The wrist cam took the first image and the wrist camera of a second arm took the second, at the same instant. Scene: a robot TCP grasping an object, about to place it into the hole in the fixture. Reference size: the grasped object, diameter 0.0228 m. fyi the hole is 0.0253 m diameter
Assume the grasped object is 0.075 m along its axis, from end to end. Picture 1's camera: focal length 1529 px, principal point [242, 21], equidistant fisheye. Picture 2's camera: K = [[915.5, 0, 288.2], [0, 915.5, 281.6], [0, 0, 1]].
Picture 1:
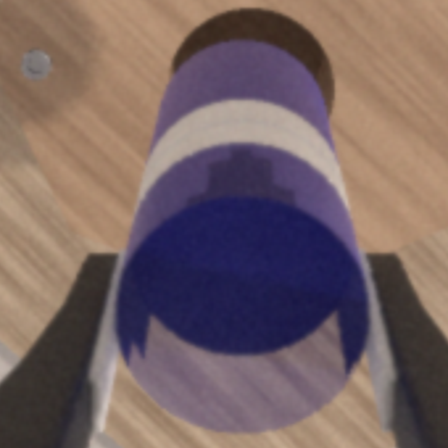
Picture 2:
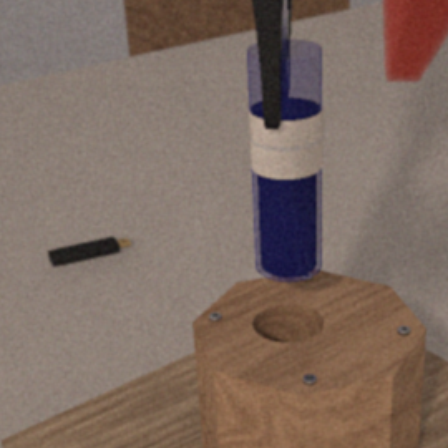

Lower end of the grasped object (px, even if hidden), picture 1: [242, 121]
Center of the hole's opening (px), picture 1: [250, 90]
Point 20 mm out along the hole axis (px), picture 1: [251, 121]
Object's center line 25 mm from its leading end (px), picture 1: [242, 169]
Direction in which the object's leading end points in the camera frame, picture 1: [0.00, -0.17, 0.99]
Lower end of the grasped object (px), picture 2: [288, 267]
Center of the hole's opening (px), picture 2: [288, 322]
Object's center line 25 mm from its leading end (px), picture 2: [287, 201]
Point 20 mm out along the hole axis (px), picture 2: [287, 273]
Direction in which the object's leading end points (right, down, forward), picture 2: [0.02, 0.87, 0.49]
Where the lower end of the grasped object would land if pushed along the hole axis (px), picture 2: [289, 321]
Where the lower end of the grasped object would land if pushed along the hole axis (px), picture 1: [242, 87]
